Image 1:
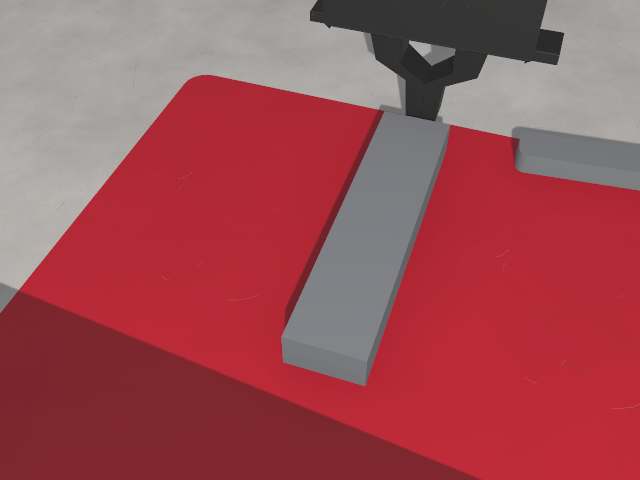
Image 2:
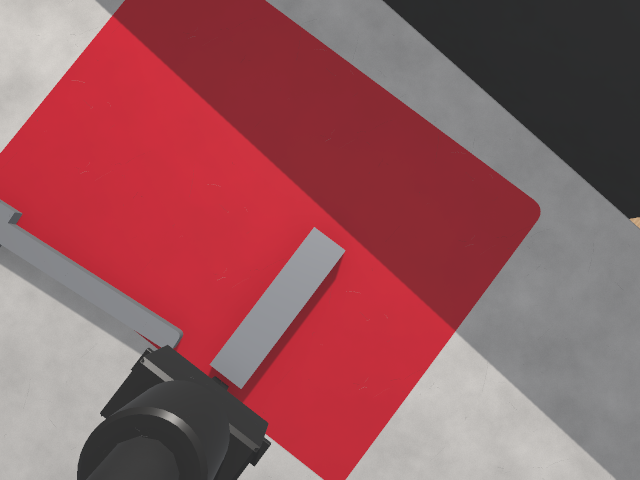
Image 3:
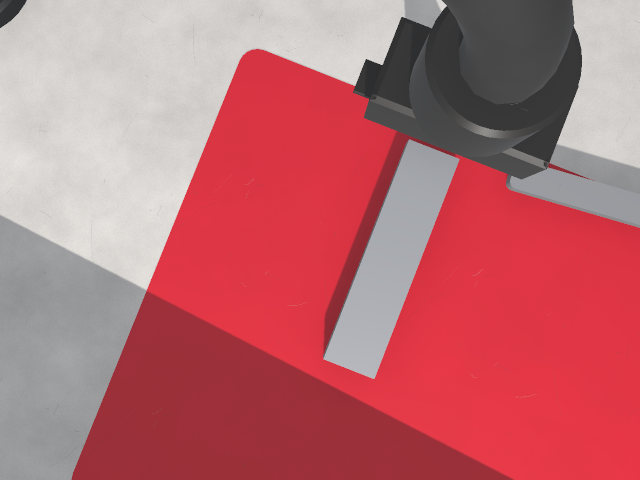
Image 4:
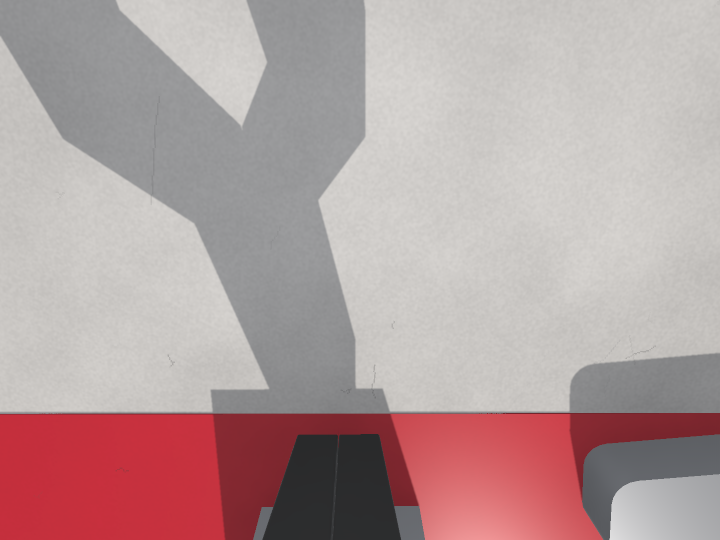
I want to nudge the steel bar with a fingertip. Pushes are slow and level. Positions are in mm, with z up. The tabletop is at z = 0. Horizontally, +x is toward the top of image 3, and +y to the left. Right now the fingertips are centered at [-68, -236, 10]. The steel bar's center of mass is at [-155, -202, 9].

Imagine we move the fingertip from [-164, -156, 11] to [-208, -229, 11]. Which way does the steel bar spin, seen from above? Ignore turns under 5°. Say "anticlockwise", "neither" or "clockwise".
anticlockwise
